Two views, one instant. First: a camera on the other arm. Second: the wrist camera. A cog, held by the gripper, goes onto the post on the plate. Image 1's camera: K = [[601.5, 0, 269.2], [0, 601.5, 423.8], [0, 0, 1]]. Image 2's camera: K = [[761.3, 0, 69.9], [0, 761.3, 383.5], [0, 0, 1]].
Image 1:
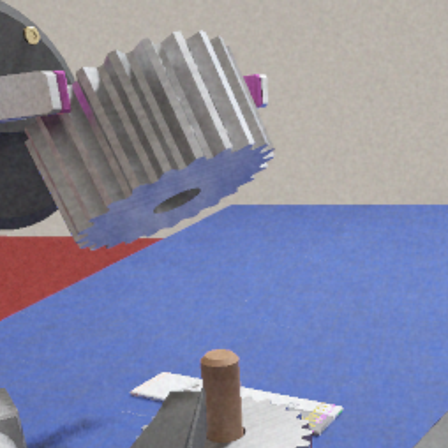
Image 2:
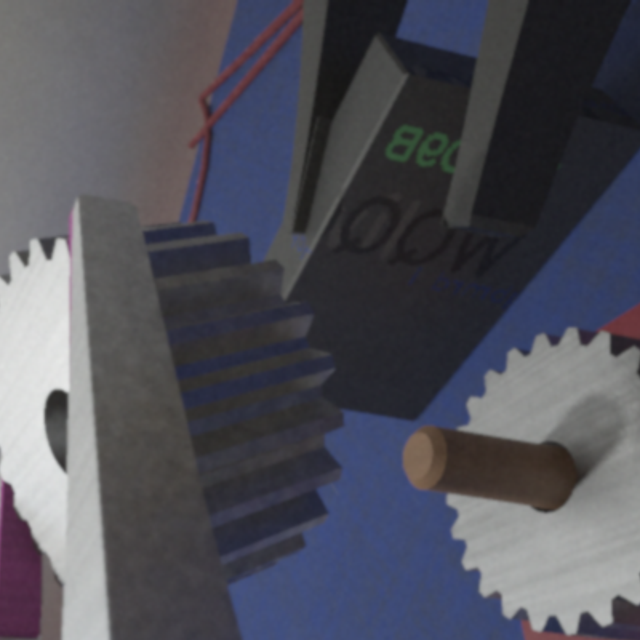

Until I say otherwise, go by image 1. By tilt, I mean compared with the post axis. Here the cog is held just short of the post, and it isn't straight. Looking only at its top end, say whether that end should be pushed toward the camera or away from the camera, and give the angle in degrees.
Toward the camera, 20°
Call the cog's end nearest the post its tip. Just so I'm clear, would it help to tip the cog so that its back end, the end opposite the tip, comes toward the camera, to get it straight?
Yes
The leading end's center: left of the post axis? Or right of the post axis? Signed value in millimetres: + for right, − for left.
-7
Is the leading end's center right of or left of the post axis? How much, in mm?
7 mm left
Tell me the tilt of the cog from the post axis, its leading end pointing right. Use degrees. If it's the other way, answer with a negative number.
21
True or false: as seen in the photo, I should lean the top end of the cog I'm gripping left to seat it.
False
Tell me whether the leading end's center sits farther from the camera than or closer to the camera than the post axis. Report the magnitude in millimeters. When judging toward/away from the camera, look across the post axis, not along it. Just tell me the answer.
4 mm closer
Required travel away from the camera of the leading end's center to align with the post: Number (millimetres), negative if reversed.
4
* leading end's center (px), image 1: x=177, y=201
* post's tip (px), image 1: x=219, y=354
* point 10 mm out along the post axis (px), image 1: x=216, y=319
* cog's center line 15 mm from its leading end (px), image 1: x=147, y=139
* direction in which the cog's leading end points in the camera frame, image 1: [0.43, 0.89, 0.16]
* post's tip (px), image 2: x=417, y=456
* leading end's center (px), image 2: x=202, y=397
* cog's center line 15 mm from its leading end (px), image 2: x=118, y=419
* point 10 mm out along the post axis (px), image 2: x=361, y=447
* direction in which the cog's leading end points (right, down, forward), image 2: [0.85, -0.20, 0.48]
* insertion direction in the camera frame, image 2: [0.97, 0.16, 0.16]
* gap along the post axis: 41 mm
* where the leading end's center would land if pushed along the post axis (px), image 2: x=450, y=438
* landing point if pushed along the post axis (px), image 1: x=192, y=361
